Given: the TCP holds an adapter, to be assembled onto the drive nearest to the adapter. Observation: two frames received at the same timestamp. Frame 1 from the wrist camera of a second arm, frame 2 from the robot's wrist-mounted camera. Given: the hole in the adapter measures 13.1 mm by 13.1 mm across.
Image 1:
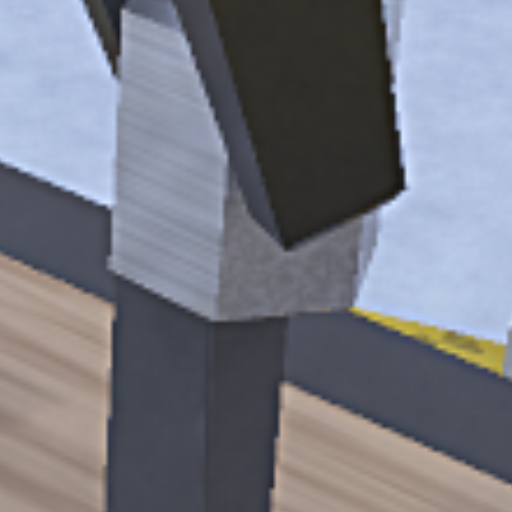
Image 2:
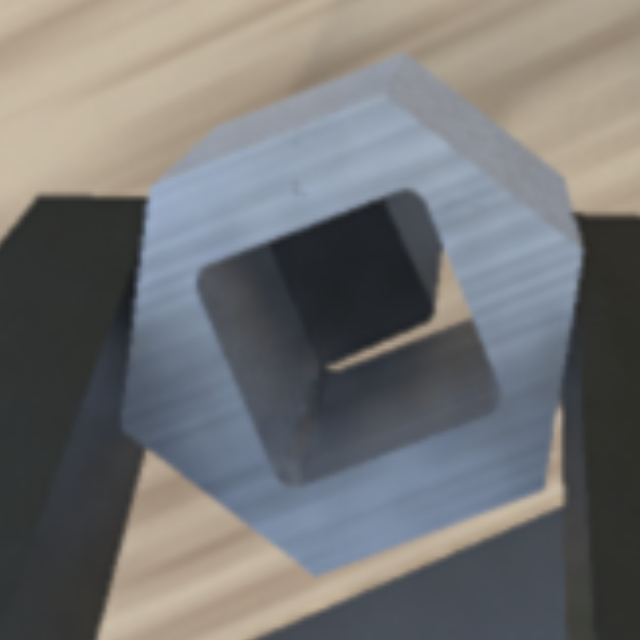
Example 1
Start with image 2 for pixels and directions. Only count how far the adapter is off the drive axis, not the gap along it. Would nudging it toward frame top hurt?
Yes

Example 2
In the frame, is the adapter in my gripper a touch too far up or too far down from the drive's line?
up

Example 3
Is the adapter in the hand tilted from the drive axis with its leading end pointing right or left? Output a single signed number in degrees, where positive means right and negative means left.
0

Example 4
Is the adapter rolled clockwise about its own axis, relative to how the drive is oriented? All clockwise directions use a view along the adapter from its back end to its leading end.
yes

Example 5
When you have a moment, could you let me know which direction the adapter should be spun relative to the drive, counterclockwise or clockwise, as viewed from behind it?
Counterclockwise
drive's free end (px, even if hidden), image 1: (204, 263)
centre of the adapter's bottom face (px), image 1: (245, 259)
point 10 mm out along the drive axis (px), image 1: (211, 168)
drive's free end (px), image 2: (315, 272)
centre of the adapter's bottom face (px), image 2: (377, 250)
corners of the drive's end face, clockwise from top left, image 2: (189, 226), (360, 149), (439, 318), (270, 393)
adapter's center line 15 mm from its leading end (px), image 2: (362, 297)
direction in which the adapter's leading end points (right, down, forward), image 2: [0.02, -0.15, 0.99]
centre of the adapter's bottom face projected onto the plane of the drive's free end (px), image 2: (379, 243)
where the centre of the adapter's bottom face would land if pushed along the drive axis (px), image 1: (243, 280)
